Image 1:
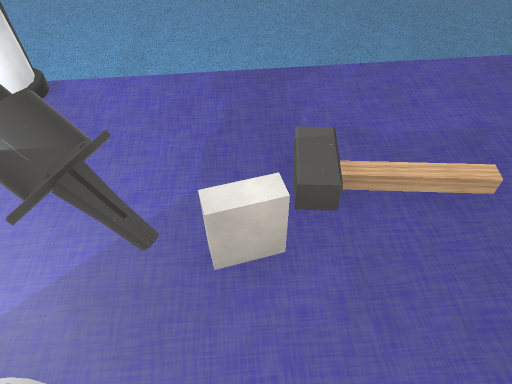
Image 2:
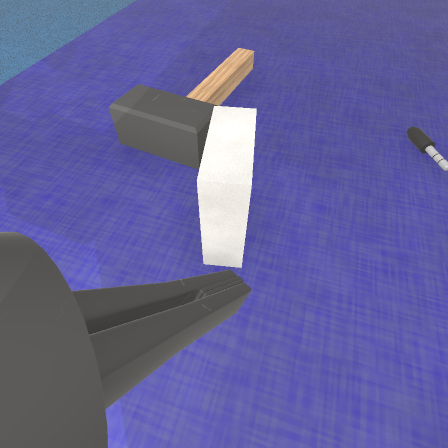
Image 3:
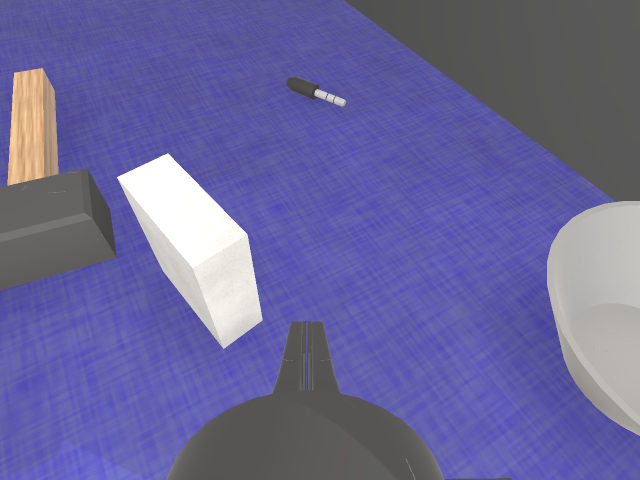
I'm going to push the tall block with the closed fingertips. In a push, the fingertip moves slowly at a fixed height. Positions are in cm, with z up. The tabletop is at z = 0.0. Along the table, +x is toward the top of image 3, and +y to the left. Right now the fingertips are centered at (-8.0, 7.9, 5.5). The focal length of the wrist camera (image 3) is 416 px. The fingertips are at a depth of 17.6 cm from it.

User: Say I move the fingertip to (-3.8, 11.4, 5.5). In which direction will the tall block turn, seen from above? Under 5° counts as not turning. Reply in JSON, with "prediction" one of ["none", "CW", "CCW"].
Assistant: {"prediction": "CCW"}

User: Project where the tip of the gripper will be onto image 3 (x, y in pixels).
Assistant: (235, 254)

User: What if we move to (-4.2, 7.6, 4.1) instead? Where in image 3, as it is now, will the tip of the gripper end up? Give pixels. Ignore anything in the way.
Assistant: (313, 279)
